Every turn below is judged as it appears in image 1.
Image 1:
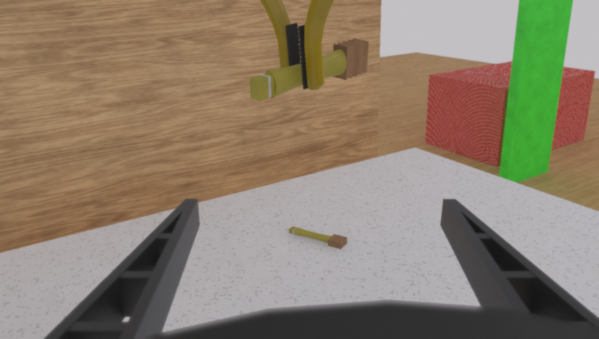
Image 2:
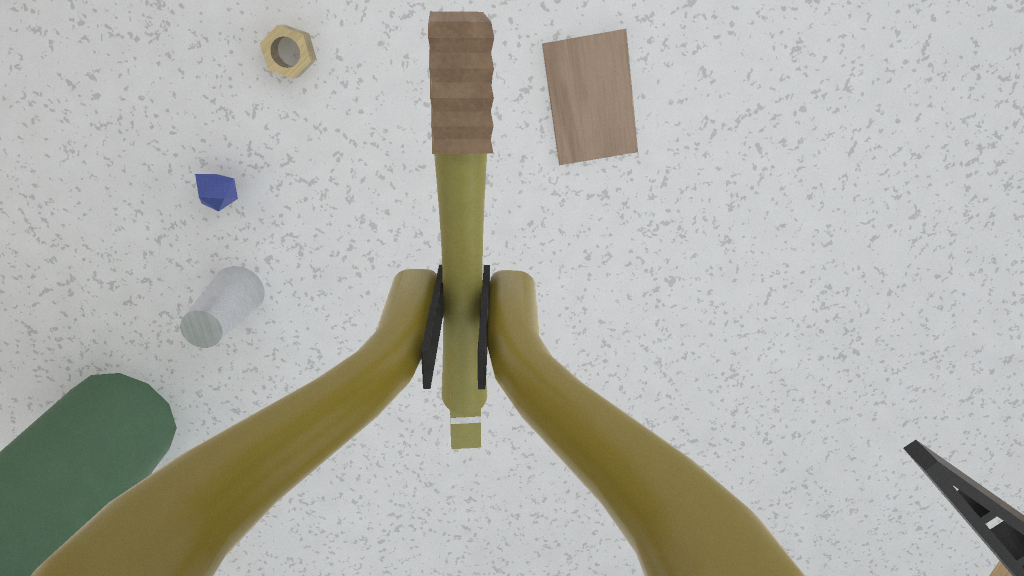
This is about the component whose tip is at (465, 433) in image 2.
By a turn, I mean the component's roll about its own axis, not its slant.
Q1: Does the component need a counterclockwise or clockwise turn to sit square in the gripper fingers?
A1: counterclockwise
